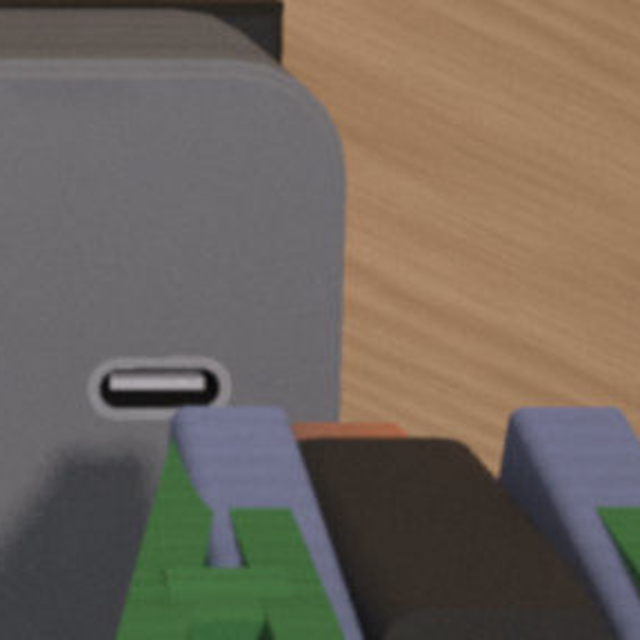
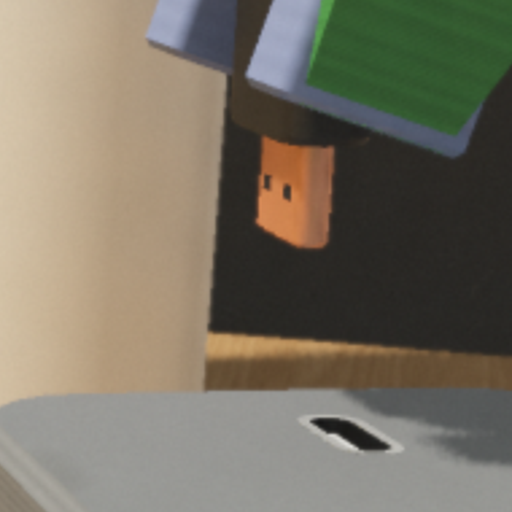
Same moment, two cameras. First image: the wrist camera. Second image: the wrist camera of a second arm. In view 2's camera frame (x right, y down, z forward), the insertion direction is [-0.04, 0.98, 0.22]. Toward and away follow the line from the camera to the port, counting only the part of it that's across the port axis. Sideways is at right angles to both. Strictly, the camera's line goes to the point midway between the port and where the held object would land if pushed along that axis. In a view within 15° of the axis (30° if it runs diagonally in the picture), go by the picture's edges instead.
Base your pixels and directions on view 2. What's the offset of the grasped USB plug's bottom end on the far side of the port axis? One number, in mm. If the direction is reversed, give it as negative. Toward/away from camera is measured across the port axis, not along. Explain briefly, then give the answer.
View 2: tip at (291, 235), port at (349, 434)
View 1: tip at (342, 439), port at (159, 388)
Let g be the gap along the axis, d the offset away from view 2's camera, and s the offset to the right in view 2
s ≈ -4.7 mm
In view 2 it looks 13.0 mm out along the axis: 0.97 g + 0.24 d = 13.0
In view 1 it looks 9.1 mm across the axis (right is positive): 0.63 d - 0.77 s = 9.1
Solving: g = 11.2 mm, d = 8.7 mm
Answer: 8.7
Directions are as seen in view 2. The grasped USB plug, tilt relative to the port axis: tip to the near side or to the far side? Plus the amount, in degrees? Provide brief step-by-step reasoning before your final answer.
Tip at (291, 235)
10 mm back along its center line: (301, 87)
If it were straight, that would be at (302, 87)
The difference has a component of 0.4 px to the near side
At about 1.59 px/mm, that's 0.4 / 1.59 = 0.3 mm
Its back end leans asin(0.3 / 10) = 2° that way, so its tip points to the far side
Answer: far side, 2°
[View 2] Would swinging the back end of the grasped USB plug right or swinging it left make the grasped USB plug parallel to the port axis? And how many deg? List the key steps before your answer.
Tip at (291, 235)
10 mm back along its center line: (301, 87)
If it were straight, that would be at (302, 87)
The difference has a component of 0.9 px left
At about 15.27 px/mm, that's 0.9 / 15.27 = 0.1 mm
Its back end leans asin(0.1 / 10) = 1° that way, so its tip points right
Answer: right, 1°
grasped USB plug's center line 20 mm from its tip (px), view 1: (442, 585)
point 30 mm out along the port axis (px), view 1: (267, 599)
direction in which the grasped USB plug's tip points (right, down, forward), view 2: [-0.03, 0.97, 0.24]
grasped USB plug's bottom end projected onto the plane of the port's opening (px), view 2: (279, 398)
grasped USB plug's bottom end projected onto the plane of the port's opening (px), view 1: (295, 373)
